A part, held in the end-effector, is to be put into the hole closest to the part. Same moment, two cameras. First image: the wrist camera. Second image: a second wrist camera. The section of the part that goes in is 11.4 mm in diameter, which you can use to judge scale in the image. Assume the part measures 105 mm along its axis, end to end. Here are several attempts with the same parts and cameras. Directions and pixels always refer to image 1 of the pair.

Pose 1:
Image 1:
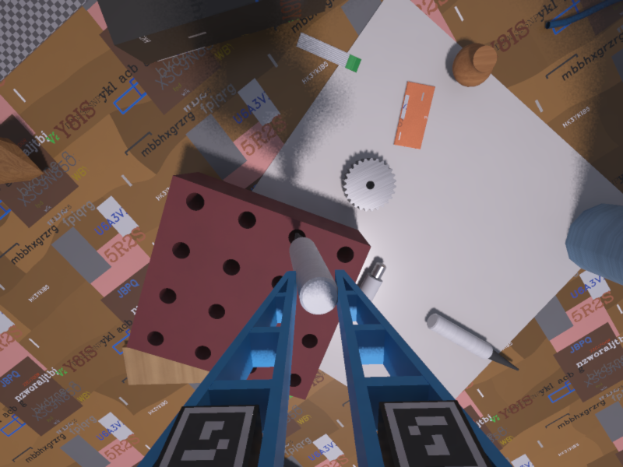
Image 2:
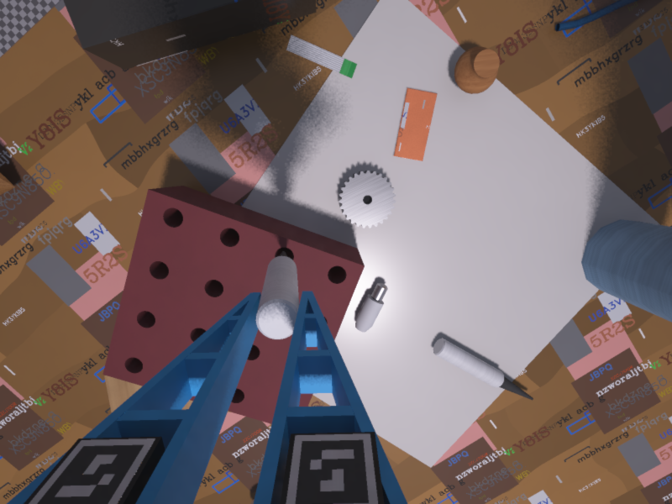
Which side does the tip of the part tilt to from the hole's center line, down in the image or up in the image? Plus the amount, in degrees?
0°
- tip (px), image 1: (296, 234)
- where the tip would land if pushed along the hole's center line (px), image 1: (296, 233)

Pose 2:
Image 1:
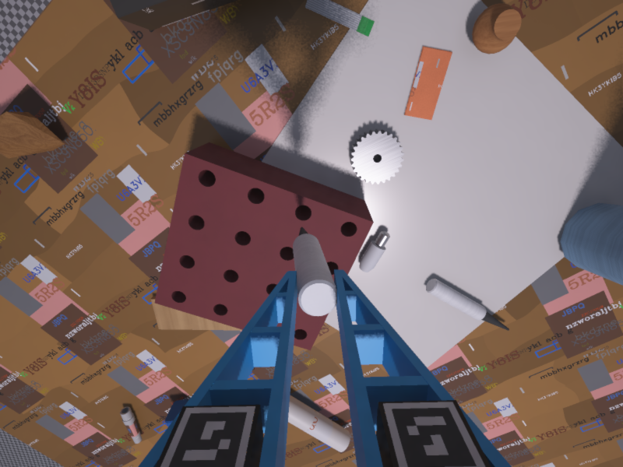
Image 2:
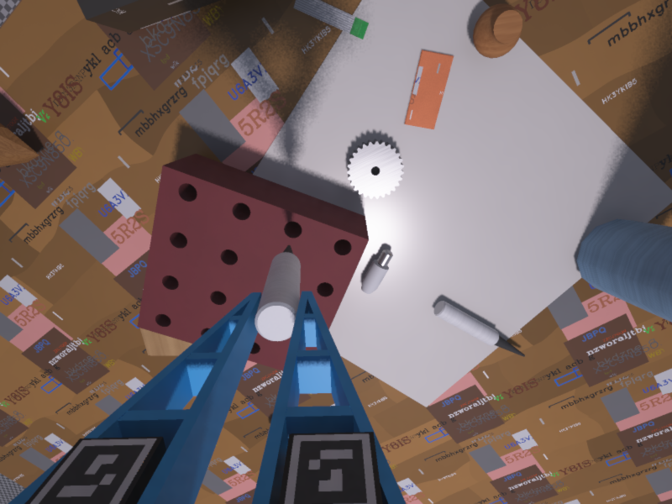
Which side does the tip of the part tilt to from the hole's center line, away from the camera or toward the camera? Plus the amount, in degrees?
away, 9°
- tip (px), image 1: (301, 228)
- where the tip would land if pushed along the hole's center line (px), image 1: (303, 218)
